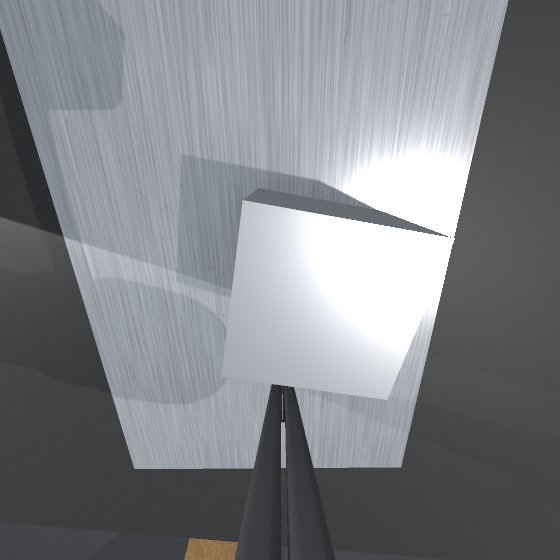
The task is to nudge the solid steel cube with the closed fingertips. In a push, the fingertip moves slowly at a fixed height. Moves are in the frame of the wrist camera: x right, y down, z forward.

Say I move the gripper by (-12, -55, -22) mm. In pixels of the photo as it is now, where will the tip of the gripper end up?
(260, 297)

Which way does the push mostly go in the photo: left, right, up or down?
up

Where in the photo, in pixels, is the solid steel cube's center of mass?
(314, 279)

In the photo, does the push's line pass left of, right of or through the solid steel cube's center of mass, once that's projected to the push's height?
Left of it

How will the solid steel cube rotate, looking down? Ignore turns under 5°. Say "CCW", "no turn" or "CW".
CW

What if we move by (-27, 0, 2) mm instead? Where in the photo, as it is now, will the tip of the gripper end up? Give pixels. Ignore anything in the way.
(240, 383)

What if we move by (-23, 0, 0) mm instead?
(245, 384)

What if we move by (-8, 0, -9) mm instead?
(269, 390)
